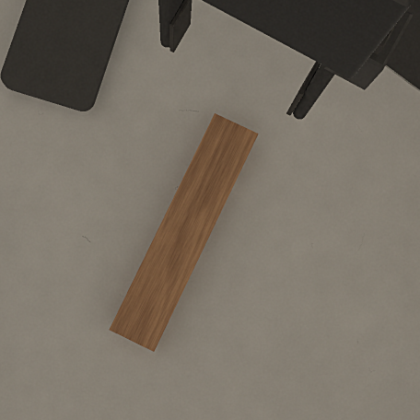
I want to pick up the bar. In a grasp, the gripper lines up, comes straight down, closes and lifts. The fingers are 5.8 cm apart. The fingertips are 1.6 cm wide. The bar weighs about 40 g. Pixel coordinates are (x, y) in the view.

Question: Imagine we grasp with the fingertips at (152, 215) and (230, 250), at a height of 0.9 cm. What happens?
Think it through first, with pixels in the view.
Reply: Way in: clear.
The fingers overlap it by 0.3 cm from their tips.
Width at the pads: 3.2 cm
Once gripped, the pads press on it head-on.
Weight: about 40 g
Center of mass: (184, 231), 0.0 cm horizontally from the middle of where it's gripped
The pads can hold that.
Answer: It's held firmly, and lifts cleanly.
